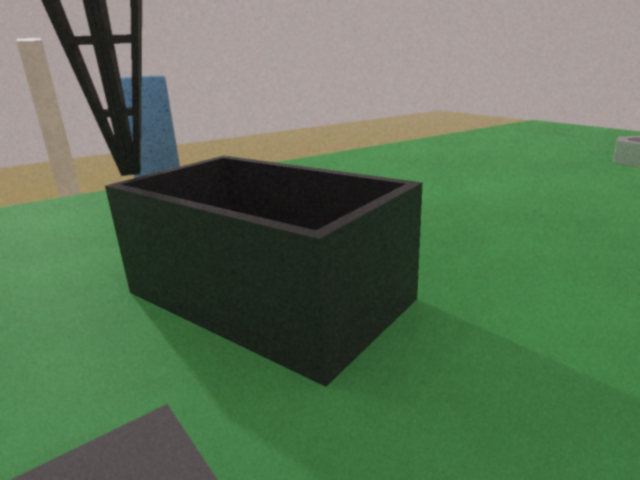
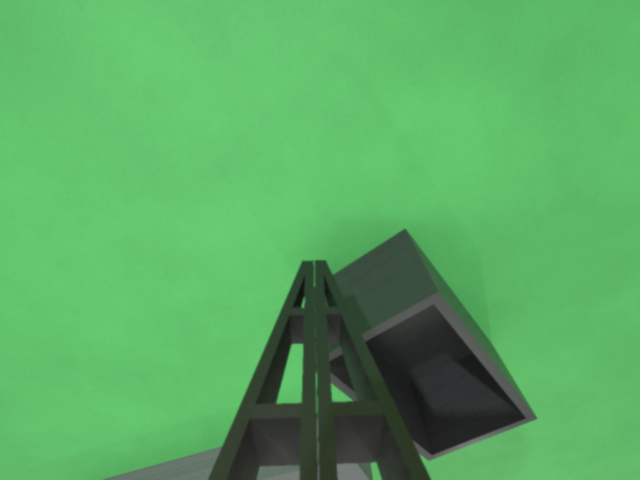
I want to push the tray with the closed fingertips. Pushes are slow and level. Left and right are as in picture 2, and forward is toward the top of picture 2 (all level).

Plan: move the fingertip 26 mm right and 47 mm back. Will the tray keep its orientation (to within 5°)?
No.

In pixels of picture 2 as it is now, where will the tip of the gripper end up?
(376, 357)

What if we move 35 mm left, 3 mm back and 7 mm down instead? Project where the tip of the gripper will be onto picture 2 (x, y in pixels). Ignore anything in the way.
(217, 265)

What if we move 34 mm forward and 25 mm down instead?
(312, 148)

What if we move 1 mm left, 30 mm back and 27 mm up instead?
(312, 391)

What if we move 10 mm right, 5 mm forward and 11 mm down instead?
(339, 237)

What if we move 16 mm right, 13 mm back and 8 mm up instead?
(360, 311)

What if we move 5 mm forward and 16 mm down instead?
(313, 231)
